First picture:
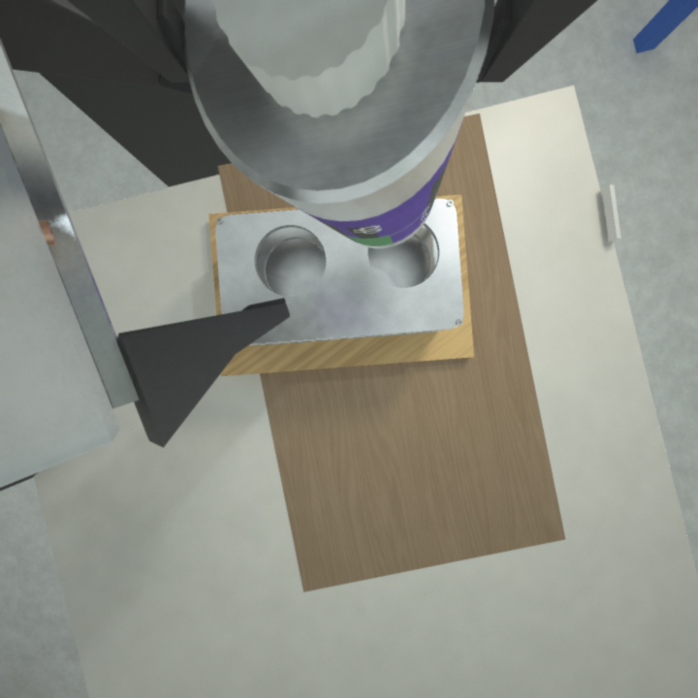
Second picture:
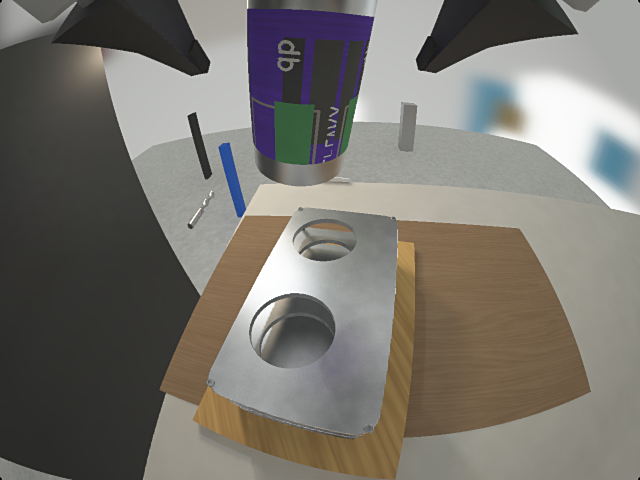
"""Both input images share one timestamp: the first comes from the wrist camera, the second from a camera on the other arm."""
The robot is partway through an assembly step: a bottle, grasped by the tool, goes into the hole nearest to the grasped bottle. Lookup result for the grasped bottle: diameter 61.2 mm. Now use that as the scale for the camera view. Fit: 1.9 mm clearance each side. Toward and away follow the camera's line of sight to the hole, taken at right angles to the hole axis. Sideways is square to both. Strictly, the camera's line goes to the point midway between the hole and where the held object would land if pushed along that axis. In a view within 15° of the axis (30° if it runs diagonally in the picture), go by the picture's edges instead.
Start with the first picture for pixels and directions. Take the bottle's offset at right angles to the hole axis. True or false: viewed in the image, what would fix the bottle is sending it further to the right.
True
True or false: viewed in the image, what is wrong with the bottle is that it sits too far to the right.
False
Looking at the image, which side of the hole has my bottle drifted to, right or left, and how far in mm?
Left, 30 mm
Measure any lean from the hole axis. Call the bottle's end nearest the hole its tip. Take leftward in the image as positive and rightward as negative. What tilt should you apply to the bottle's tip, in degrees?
5°
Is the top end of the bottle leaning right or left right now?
Left
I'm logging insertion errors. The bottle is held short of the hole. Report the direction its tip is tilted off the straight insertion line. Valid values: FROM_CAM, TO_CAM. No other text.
FROM_CAM
